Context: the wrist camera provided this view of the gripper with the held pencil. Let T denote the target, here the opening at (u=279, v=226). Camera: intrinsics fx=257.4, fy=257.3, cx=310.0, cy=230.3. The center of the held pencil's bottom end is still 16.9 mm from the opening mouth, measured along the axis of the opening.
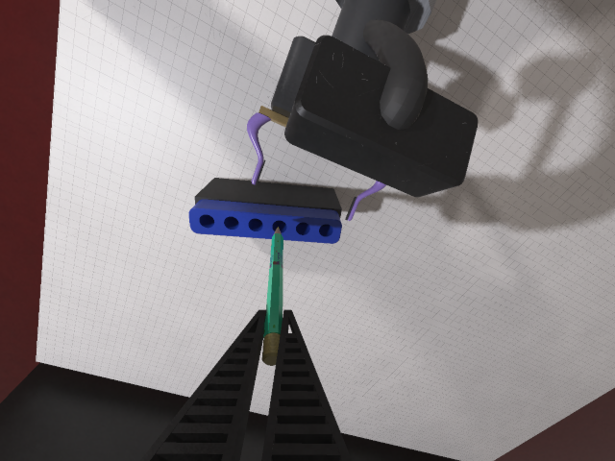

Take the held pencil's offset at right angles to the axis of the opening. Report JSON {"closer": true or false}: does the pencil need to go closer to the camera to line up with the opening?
{"closer": false}
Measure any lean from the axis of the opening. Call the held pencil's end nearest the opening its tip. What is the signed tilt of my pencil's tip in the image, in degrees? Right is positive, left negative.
-3°
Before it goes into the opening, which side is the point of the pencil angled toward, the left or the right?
It's angled toward the left.
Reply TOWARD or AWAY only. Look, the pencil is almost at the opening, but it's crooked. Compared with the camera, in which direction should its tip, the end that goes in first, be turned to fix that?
AWAY
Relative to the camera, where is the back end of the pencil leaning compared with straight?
Away from the camera
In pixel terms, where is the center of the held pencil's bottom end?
(278, 227)
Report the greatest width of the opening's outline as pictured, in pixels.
15 px
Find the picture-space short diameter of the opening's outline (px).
13 px
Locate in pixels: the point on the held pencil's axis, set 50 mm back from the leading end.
(276, 262)
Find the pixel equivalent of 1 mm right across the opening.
1.1
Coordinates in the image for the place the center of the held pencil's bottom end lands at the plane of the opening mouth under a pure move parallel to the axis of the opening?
(279, 219)
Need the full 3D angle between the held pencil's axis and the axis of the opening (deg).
4 deg
